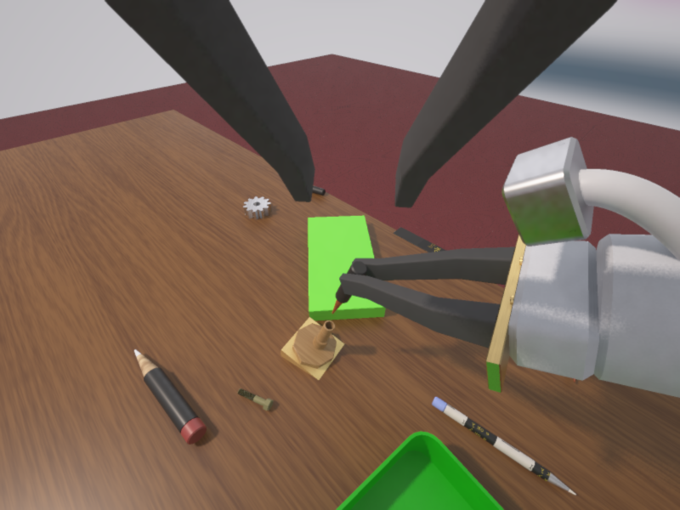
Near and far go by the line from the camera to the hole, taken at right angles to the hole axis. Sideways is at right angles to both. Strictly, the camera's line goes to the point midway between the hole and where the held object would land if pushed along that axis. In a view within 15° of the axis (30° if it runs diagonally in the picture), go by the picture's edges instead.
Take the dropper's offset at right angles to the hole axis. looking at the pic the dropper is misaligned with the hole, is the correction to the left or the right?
to the right

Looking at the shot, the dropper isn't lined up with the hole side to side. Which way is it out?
Left
